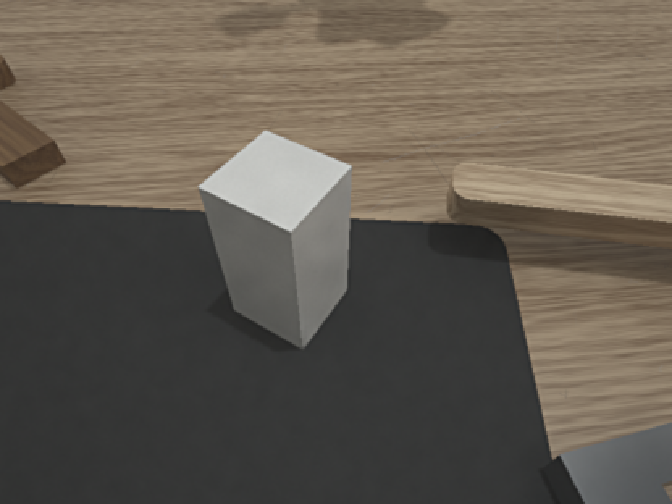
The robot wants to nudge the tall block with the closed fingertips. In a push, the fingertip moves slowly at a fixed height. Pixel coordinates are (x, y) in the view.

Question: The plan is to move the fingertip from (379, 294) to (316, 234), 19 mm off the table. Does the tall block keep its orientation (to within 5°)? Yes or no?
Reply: No
